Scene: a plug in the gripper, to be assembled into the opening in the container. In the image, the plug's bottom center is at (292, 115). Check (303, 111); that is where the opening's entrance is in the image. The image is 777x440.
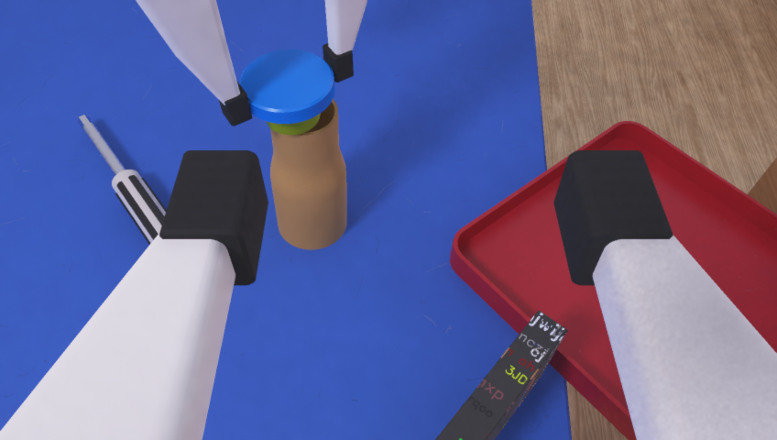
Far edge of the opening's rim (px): (301, 90)
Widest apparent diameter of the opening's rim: 63 px
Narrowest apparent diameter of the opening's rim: 42 px
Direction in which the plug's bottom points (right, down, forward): [0.00, 0.59, 0.80]
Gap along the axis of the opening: 3.7 mm
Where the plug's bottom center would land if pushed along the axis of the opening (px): (293, 121)

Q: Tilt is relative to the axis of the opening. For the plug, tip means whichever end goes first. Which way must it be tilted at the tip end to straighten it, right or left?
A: left

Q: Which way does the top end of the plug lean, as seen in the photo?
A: Left

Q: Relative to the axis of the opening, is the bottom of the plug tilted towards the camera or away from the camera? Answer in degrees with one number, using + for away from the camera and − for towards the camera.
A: 1

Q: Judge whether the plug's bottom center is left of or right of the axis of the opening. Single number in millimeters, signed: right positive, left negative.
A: -5.4

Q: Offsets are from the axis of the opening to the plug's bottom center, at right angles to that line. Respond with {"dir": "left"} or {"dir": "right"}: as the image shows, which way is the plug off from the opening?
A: {"dir": "left"}

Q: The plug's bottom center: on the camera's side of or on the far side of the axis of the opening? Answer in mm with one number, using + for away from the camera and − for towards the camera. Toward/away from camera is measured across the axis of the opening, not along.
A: -6.9

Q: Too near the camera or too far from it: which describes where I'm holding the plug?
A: Too near the camera.
